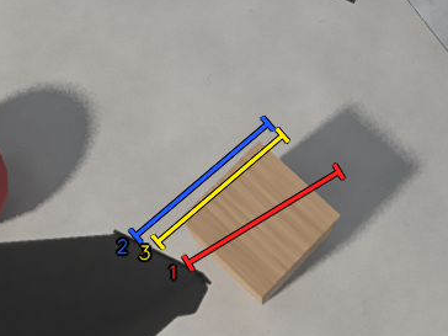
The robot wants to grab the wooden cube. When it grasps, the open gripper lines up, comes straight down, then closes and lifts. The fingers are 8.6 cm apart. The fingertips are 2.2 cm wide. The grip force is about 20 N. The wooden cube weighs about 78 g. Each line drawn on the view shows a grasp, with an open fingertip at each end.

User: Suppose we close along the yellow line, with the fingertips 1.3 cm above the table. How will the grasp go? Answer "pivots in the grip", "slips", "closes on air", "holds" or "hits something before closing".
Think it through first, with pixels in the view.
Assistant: Open fingertips: (157, 241) and (282, 135)
Way in: clear.
The fingers overlap it by 3.8 cm from their tips.
Width at the pads: 5.0 cm
Once gripped, the pads press on it head-on.
Weight: about 78 g
Center of mass: (260, 228), 2.5 cm horizontally from the middle of where it's gripped
The pads can hold that.
Answer: holds
